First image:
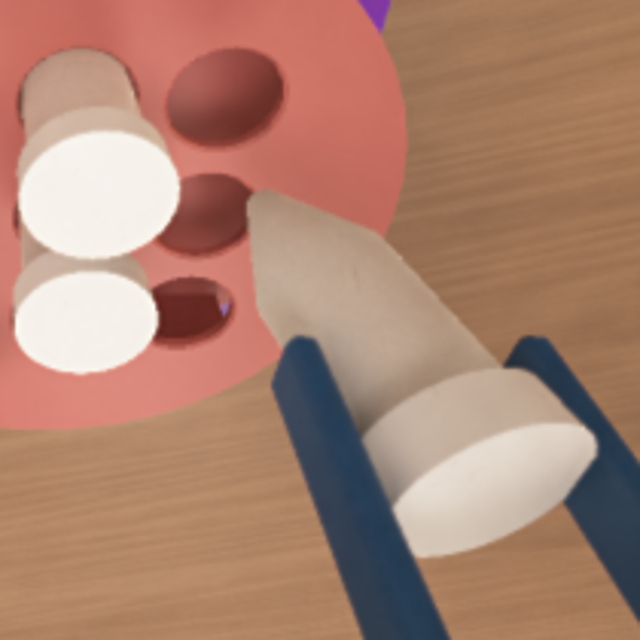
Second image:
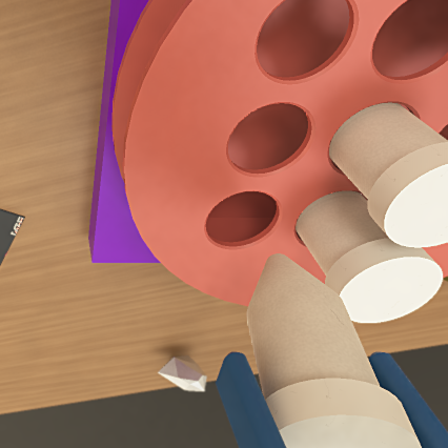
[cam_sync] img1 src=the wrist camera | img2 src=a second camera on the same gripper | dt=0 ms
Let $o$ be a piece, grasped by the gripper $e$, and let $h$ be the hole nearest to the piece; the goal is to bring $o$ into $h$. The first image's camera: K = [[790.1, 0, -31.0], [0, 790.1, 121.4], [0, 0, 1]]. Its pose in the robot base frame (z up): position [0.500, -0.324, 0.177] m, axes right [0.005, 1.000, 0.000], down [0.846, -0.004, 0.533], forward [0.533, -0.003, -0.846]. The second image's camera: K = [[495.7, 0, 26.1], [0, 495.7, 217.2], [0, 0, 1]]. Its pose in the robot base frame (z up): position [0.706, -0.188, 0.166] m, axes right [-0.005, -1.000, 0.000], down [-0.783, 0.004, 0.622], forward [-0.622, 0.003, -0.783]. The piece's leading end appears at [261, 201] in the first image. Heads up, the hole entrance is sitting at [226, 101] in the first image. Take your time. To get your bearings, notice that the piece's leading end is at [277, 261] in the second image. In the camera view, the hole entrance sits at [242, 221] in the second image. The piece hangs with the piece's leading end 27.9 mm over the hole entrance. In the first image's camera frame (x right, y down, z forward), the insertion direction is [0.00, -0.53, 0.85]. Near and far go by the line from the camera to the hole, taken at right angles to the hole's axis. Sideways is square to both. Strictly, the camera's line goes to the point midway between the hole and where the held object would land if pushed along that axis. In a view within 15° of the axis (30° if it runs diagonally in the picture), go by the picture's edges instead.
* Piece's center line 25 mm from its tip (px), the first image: [331, 291]
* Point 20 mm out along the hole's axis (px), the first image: [253, 152]
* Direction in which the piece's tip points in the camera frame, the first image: [-0.18, -0.54, 0.82]
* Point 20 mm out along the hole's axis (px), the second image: [263, 258]
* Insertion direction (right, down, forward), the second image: [0.00, -0.62, 0.78]
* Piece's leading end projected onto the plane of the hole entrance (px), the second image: [246, 207]
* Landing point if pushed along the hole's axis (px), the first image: [223, 126]
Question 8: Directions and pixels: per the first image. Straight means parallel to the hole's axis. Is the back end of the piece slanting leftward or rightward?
It slants rightward.
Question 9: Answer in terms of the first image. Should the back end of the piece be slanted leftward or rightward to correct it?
It should be slanted leftward.
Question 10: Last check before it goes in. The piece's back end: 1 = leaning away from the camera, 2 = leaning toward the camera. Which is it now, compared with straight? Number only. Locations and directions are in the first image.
1
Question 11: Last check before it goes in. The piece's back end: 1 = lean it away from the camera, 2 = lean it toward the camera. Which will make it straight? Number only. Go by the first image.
2
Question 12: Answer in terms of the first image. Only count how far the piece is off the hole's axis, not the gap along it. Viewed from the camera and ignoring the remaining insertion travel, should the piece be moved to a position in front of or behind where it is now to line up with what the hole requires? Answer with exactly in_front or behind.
in_front
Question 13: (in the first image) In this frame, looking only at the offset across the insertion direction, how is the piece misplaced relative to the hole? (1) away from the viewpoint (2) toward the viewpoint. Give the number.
1
